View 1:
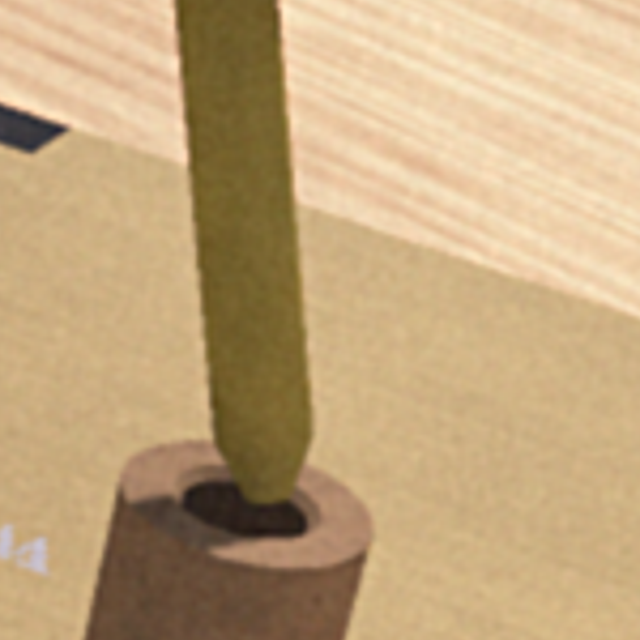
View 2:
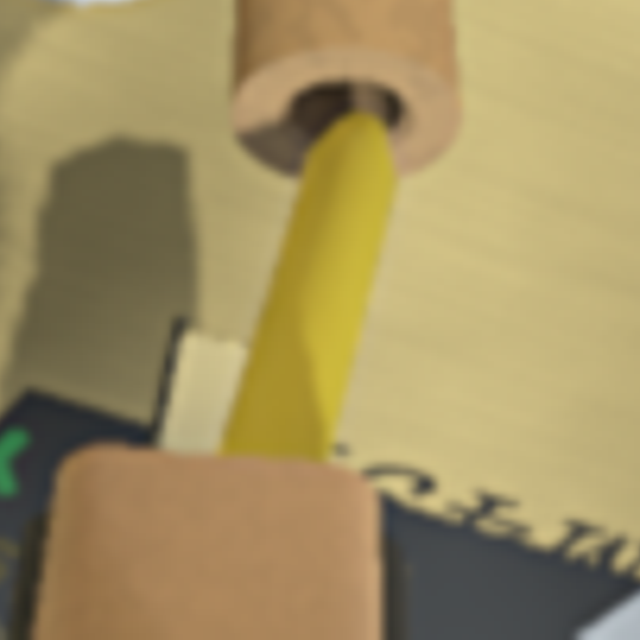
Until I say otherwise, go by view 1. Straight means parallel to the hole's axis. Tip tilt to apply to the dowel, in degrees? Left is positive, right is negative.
+18°
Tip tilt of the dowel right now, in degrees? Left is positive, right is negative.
-18°
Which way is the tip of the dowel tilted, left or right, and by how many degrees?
Right, 18 degrees
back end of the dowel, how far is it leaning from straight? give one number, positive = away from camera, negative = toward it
+8°
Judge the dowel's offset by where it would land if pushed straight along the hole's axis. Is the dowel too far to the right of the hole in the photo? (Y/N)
Y
